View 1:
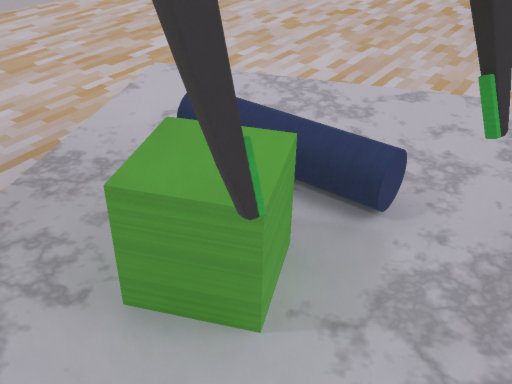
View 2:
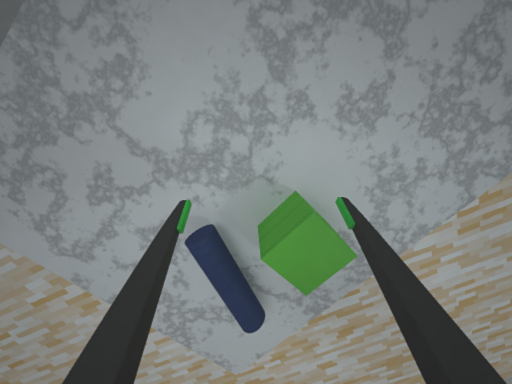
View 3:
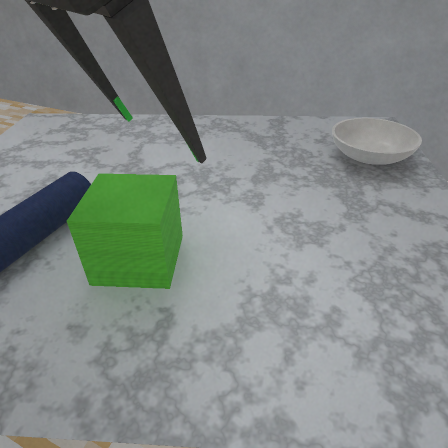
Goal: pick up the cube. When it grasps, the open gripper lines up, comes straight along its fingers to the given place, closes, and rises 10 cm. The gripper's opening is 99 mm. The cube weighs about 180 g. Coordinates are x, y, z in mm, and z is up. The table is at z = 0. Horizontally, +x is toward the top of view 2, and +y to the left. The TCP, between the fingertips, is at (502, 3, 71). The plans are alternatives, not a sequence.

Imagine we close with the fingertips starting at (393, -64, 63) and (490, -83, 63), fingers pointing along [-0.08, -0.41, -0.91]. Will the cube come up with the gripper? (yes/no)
no

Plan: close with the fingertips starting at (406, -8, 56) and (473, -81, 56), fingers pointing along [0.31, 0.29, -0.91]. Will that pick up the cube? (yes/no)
yes

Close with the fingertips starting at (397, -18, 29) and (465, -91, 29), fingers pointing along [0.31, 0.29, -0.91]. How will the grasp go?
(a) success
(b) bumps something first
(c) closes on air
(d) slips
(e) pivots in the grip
a

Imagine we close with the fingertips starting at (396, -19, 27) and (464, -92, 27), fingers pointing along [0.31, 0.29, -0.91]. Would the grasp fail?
No

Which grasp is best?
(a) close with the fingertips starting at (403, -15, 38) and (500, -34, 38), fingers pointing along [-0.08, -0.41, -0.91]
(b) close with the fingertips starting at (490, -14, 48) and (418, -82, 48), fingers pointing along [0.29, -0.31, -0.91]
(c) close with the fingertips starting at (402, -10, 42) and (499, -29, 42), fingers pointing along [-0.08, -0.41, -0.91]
(b)

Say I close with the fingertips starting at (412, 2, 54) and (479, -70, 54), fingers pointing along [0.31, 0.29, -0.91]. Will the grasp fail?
No.

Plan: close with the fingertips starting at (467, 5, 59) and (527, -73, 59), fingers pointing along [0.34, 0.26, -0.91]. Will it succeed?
No.

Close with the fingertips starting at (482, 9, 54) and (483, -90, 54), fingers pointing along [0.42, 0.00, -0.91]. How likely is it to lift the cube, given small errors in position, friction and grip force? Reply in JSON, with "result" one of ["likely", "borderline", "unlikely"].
{"result": "unlikely"}

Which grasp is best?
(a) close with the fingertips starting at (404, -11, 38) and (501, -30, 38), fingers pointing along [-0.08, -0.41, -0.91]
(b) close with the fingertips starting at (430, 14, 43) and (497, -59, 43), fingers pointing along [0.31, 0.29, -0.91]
(b)
